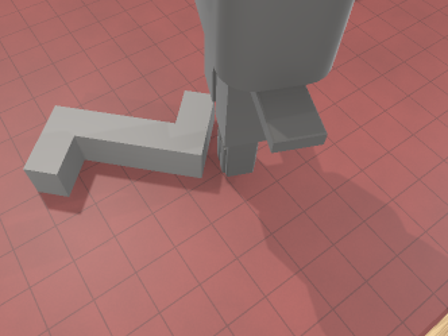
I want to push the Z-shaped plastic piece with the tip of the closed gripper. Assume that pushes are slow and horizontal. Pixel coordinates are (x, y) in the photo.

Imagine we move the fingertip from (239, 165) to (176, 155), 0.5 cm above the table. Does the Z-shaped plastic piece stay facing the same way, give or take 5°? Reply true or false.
true
